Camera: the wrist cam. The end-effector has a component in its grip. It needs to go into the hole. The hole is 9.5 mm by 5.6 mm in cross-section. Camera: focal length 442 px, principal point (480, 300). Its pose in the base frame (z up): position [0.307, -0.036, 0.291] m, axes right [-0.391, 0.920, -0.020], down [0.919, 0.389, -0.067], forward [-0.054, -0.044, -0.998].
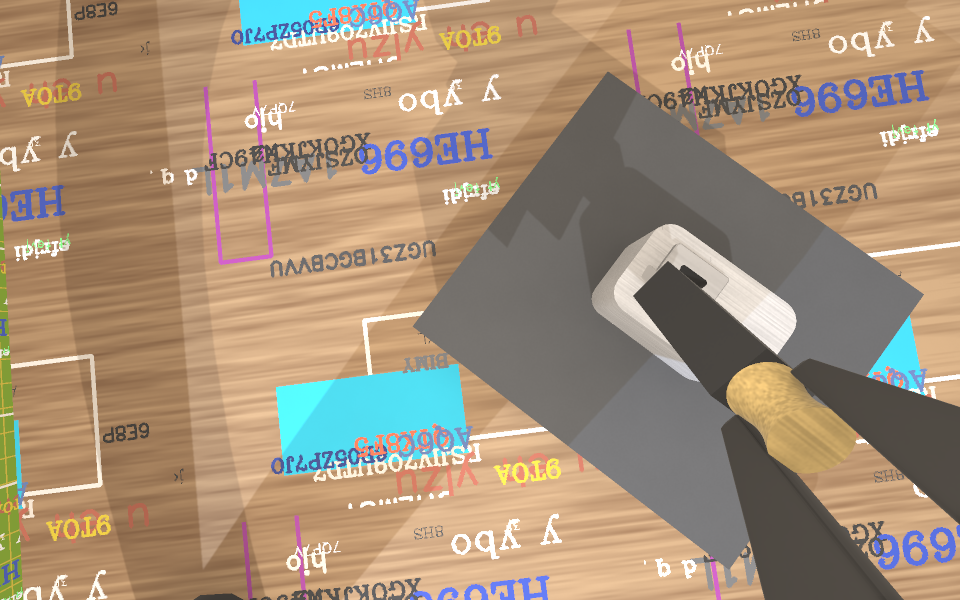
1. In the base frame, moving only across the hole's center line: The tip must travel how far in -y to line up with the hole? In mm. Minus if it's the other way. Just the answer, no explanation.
-12.3
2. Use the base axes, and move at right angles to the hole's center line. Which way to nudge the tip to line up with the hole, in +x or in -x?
-x
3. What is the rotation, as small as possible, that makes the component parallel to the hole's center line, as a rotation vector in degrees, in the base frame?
[14, -27, 0]
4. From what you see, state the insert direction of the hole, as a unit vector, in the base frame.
[0.00, 0.00, -1.00]
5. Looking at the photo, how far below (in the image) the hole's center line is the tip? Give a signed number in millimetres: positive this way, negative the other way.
-4.9
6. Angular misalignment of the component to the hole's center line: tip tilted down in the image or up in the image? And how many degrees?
29° up
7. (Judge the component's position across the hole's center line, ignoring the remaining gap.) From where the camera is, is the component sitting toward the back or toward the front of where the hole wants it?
front
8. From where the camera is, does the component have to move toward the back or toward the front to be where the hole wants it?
back
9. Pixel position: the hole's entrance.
(690, 280)
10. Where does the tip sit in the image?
(650, 274)
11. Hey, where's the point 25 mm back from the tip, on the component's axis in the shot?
(687, 312)
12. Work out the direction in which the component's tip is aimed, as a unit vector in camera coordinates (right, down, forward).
[-0.02, -0.44, 0.90]
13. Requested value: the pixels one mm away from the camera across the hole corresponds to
3.2
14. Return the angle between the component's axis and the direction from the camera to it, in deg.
32
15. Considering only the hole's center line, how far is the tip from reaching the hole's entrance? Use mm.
1.7 mm
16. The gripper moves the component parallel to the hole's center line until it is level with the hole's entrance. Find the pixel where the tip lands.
(648, 275)
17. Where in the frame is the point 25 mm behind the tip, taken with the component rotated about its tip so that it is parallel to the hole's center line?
(687, 262)
